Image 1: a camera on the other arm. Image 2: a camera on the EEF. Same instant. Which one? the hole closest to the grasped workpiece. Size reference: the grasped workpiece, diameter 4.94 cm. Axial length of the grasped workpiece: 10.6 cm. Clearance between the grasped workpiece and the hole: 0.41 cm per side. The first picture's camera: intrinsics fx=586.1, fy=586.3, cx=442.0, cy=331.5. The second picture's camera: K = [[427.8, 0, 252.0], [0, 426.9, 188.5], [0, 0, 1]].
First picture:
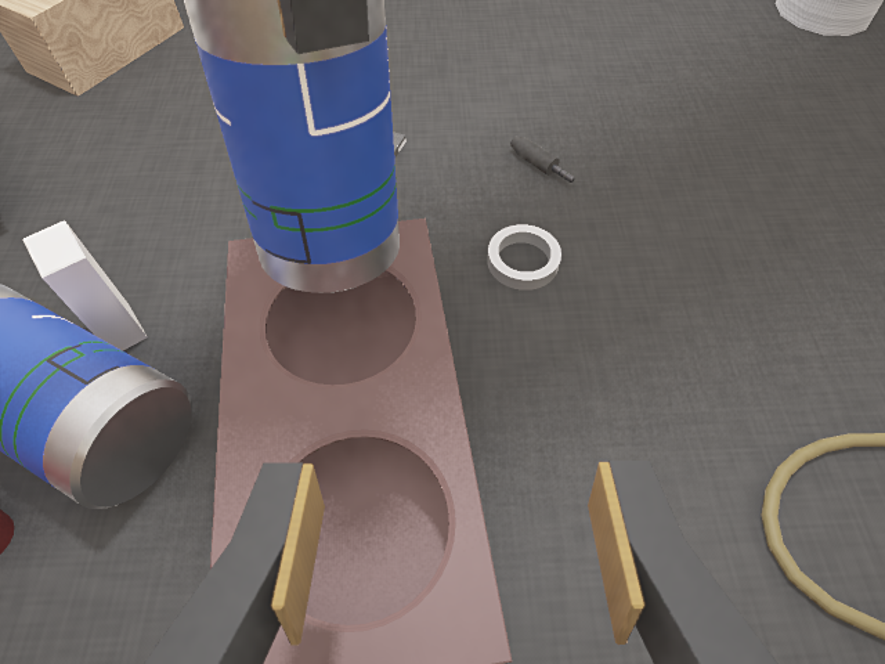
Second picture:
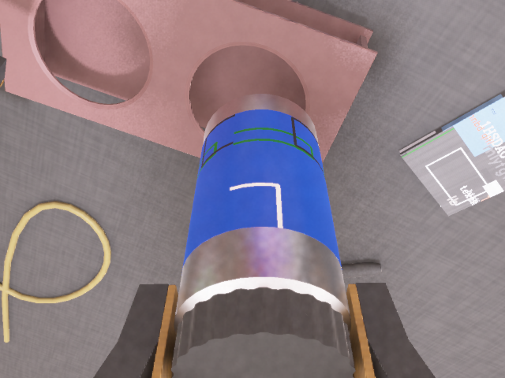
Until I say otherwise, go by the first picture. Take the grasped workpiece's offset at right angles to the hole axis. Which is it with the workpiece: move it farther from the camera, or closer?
Move it closer to the camera, 11.3 mm.

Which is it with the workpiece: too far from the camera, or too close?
Too far from the camera, 11.3 mm.

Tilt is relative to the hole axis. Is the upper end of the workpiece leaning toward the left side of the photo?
No

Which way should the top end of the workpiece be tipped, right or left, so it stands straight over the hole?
It should be tipped left.

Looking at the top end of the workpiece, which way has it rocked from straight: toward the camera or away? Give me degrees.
Away from the camera, 9°

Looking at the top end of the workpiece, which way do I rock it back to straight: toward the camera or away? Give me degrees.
Toward the camera, 9°

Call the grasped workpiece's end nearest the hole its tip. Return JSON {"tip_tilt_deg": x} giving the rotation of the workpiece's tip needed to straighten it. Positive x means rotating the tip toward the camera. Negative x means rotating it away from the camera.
{"tip_tilt_deg": -9}

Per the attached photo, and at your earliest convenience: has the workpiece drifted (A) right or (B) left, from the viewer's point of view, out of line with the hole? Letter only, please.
A
